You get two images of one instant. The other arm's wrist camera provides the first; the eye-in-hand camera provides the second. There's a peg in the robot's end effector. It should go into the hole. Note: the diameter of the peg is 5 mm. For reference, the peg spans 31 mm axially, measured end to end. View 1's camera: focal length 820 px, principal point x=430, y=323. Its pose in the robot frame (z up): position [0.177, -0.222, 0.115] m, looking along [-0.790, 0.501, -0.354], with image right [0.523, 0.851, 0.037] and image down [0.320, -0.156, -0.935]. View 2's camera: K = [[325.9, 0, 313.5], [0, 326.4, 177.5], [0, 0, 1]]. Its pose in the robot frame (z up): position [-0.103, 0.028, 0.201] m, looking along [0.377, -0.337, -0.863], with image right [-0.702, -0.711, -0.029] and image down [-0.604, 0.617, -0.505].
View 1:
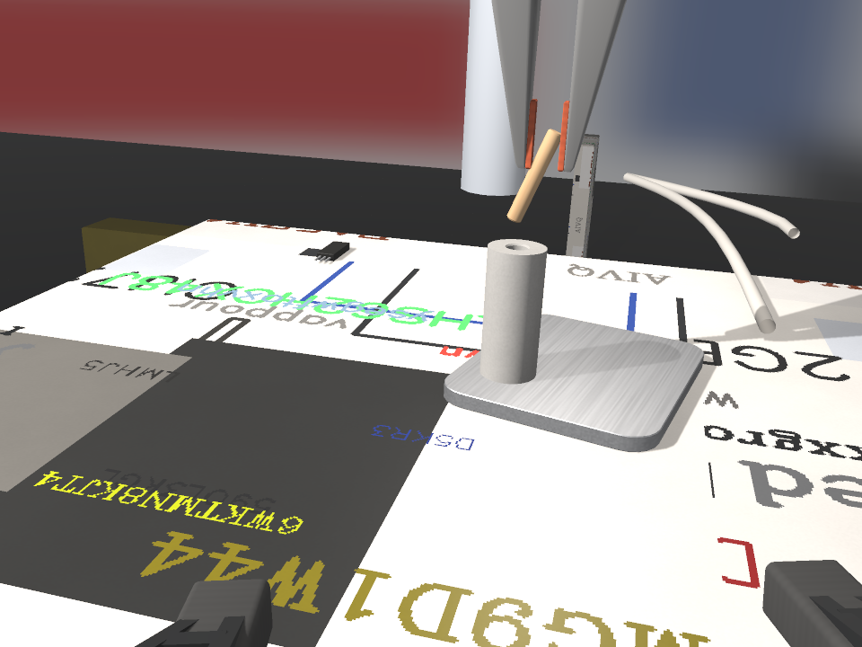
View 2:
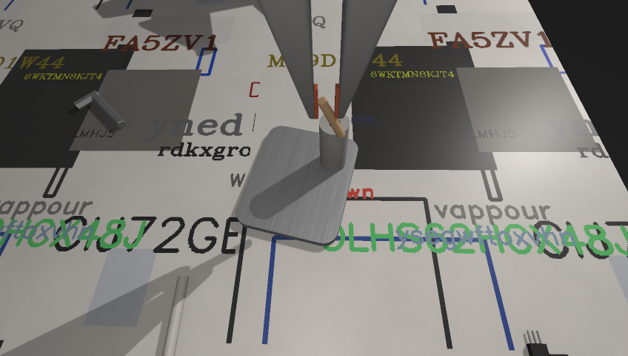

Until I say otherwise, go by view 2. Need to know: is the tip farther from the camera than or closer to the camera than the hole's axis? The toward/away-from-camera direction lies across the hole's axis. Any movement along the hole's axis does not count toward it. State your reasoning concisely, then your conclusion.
View 2: tip at x=341, y=135, hole at x=334, y=122
View 1: tip at x=513, y=219, hole at x=517, y=246
Let g be the gap along the axis, d the offset away from view 2's camera, and s the offset to the right in view 2
s ≈ 4.6 mm
In view 2 it looks -7.0 mm out along the axis: 0.64 g + 0.77 d - 0.01 s = -7.0
In view 1 it looks 8.6 mm out along the axis: 0.97 g - 0.26 d + 0.05 s = 8.6
Solving: g = 5.1 mm, d = -13.3 mm
So: Closer
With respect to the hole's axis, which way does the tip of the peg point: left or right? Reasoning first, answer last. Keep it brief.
Tip at x=341, y=135
30 mm back along its center line: x=321, y=101
If it were straight, that would be at x=344, y=97
The difference has a component of 22.1 px left
At about 2.03 px/mm, that's 22.1 / 2.03 = 10.9 mm
Its rear end leans asin(10.9 / 30) = 21° that way, so its tip points right
So: Right
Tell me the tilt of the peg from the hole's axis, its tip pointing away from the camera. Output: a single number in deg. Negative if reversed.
2
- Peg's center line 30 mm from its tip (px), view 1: x=554, y=134
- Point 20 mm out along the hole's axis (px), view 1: x=522, y=182
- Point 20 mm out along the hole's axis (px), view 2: x=335, y=98
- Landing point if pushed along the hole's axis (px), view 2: x=341, y=140
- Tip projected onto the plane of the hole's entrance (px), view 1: x=512, y=235
